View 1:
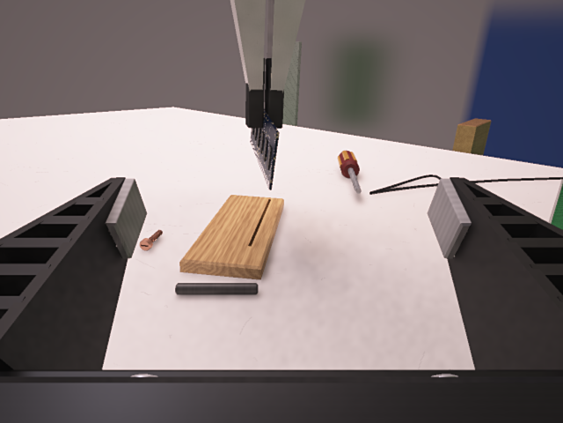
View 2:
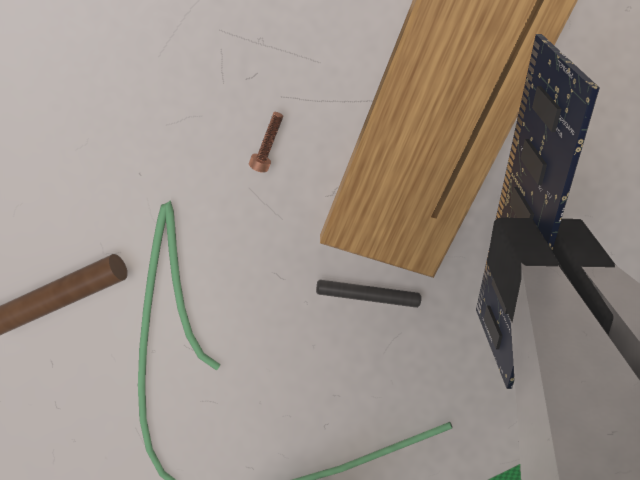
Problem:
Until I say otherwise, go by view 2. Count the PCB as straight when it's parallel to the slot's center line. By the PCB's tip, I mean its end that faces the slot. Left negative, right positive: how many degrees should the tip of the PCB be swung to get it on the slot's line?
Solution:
4.2°
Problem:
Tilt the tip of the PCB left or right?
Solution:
Right
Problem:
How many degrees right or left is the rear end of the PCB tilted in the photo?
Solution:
4.2° right.
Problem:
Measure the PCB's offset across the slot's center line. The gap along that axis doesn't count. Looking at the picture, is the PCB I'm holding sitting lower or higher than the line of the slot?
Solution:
lower
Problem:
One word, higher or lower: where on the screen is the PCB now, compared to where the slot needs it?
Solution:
lower
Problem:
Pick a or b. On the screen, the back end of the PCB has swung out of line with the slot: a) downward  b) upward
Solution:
a
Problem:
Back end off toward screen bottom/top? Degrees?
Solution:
Toward screen bottom, 6.3°
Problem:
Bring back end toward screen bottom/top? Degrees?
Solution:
Toward screen top, 6.3°
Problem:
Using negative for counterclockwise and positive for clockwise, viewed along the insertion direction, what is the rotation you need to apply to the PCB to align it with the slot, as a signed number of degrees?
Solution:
+18.3°
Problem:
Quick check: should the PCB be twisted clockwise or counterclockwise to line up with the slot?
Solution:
clockwise
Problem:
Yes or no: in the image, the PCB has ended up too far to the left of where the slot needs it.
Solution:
Yes
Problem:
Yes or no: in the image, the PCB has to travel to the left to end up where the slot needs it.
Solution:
No
